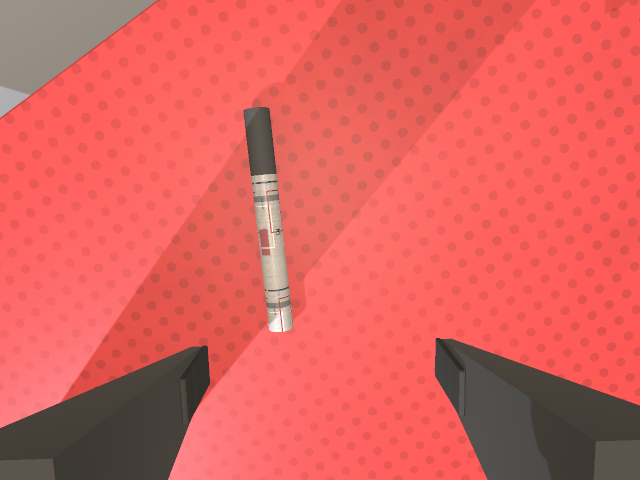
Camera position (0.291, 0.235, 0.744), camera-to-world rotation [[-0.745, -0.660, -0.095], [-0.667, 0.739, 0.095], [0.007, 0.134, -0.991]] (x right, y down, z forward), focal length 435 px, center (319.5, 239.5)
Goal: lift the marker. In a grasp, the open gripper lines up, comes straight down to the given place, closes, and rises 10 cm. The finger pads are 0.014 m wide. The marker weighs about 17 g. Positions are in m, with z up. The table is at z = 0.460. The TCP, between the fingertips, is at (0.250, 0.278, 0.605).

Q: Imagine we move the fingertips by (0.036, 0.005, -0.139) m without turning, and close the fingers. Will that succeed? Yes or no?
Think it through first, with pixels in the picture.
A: Open fingertips: (213, 245) and (330, 241)
Their height above the table: 0.006 m
Way in: clear.
The fingers overlap it by 0.010 m from their tips.
Width at the pads: 0.016 m
Once gripped, the pads press on it head-on.
Weight: about 17 g
Center of mass: (269, 221), 0.014 m horizontally from the middle of where it's gripped
The pads can hold that.
Answer: Yes

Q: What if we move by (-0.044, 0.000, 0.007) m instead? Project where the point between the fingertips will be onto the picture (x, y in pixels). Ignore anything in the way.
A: (422, 454)

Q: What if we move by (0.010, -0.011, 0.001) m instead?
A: (322, 317)

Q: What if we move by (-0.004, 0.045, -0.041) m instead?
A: (259, 401)

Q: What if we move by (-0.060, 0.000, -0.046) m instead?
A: (418, 402)
